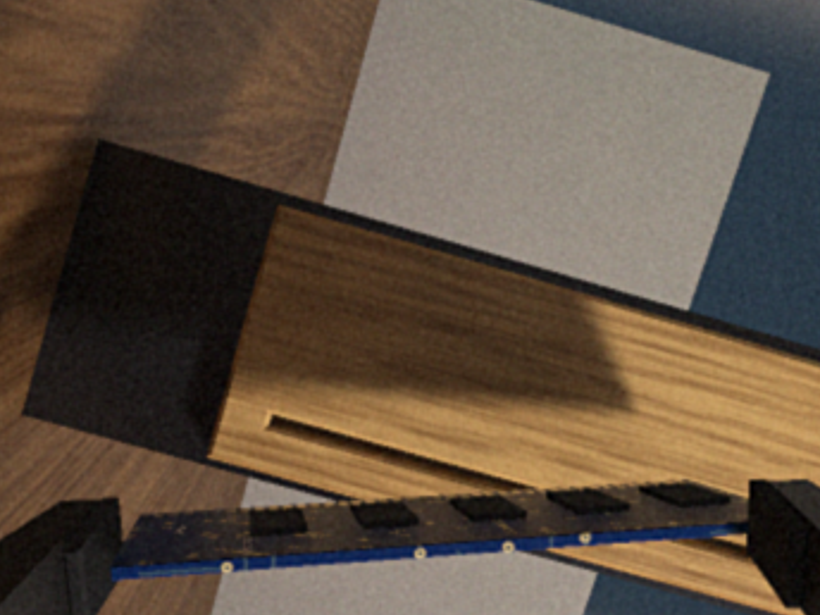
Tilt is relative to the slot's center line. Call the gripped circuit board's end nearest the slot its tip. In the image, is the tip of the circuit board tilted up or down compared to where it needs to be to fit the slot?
down
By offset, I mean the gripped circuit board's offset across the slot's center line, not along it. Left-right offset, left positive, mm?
15.8 mm
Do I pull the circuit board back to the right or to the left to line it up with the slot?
right
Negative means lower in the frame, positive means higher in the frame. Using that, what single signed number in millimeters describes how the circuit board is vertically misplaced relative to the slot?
+0.8 mm
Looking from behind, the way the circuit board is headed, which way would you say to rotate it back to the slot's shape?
Clockwise.
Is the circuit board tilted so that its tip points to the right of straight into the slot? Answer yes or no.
no
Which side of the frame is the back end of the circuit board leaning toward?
Right
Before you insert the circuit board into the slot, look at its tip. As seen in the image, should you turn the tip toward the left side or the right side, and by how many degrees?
The right side, 6 degrees
